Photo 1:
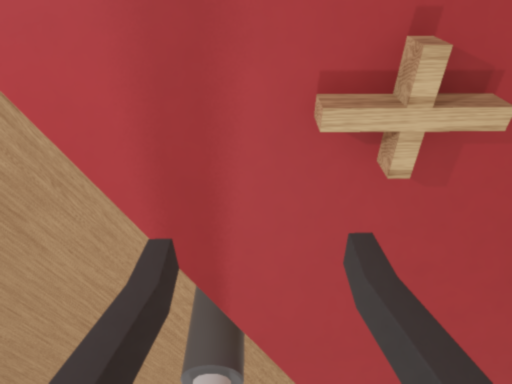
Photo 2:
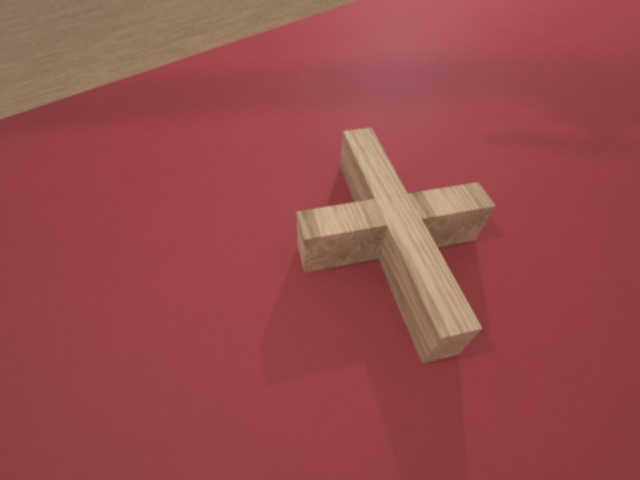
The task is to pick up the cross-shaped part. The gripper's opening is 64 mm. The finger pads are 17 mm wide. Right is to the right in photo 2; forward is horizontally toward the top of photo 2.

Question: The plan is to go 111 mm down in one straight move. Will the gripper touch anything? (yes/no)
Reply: no
